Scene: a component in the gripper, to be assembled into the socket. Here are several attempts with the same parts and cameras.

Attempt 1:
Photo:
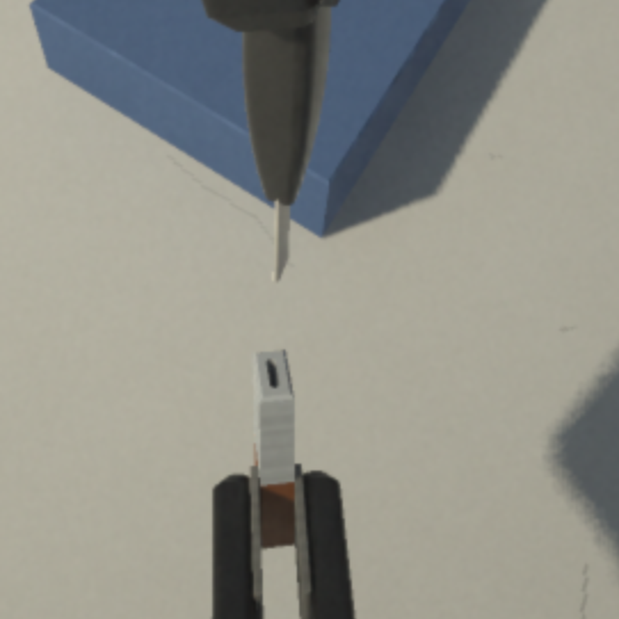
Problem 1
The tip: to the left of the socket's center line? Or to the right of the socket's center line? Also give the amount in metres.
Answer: right, 0.0010 m
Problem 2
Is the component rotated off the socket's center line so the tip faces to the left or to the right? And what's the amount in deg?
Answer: left, 1 deg
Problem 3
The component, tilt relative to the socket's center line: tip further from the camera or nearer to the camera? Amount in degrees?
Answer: further, 10 deg

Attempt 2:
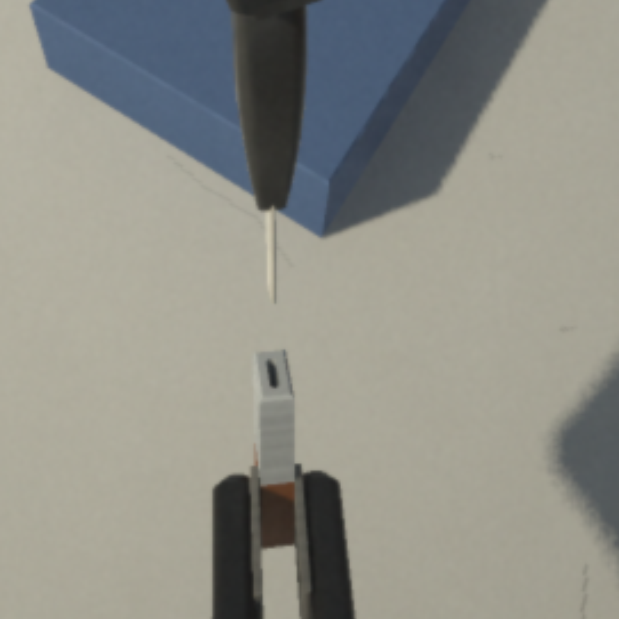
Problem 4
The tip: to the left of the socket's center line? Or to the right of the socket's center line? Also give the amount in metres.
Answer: 0.0000 m
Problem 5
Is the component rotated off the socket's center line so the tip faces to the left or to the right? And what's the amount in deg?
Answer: 0 deg
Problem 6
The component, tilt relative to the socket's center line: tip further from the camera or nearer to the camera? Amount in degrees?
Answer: 0 deg

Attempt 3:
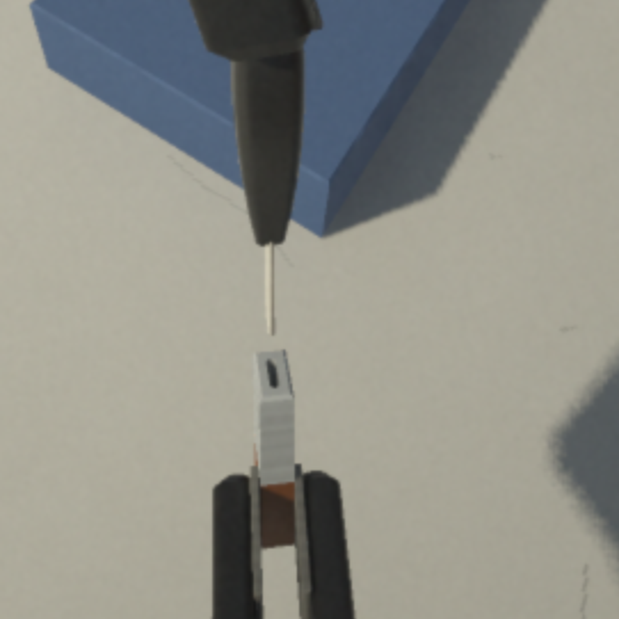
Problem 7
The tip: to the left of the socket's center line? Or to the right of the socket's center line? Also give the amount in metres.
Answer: left, 0.0002 m
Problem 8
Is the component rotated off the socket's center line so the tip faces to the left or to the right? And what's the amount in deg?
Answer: 0 deg
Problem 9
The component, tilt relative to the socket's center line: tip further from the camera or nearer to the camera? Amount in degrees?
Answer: 0 deg
